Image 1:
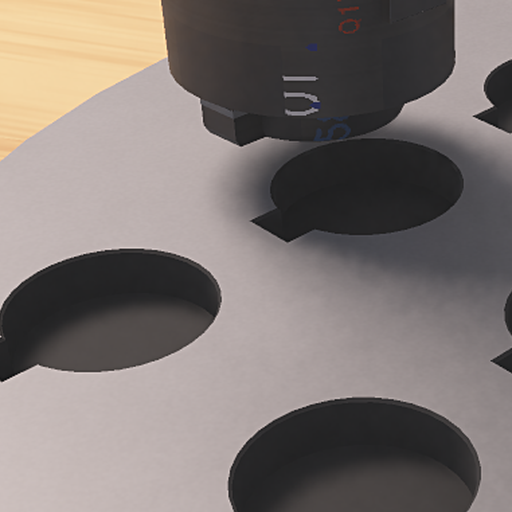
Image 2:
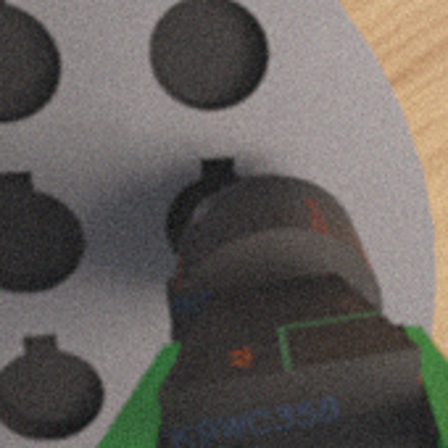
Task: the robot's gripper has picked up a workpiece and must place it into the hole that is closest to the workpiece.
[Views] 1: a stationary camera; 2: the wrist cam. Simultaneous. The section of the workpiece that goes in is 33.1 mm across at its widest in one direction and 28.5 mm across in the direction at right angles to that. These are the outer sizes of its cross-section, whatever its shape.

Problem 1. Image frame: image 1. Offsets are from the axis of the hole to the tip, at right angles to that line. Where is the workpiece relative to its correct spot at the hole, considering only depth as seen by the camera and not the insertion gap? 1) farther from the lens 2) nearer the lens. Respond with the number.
1
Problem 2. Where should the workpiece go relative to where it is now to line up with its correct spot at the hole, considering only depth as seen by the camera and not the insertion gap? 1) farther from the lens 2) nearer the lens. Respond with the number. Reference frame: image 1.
2
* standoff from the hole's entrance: 0.0094 m
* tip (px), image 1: [315, 104]
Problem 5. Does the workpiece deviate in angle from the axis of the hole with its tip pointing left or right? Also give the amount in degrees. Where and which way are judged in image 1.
1 deg left
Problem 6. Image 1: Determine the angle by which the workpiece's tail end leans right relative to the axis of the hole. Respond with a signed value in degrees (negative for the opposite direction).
1
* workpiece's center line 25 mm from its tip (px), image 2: [275, 295]
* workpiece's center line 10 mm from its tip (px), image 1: [311, 42]
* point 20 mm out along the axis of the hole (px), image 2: [220, 262]
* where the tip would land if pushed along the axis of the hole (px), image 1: [320, 158]
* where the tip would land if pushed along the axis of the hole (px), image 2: [265, 223]
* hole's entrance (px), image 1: [367, 184]
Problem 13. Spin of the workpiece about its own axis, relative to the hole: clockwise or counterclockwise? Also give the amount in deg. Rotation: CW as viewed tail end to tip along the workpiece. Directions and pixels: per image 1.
2 deg counterclockwise
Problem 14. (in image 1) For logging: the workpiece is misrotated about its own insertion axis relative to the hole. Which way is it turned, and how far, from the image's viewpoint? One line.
counterclockwise 2 degrees
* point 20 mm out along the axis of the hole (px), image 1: [359, 64]
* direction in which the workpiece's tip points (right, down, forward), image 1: [-0.02, 0.82, 0.58]
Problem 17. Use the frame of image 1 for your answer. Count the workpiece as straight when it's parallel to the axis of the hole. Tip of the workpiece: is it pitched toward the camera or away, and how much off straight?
Toward, 3°
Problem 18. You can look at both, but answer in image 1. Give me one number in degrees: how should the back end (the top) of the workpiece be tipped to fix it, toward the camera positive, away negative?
+3°
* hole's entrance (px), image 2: [222, 225]
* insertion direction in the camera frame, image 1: [-0.01, 0.79, 0.62]
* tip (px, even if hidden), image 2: [266, 238]
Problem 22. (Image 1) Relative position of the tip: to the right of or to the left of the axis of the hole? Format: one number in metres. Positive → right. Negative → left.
-0.0070
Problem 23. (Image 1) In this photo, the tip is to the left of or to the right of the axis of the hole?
left
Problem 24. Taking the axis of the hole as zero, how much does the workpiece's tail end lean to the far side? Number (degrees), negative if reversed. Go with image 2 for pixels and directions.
3
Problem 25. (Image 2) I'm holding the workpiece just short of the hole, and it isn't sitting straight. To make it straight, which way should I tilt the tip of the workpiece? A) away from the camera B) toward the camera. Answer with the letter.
A
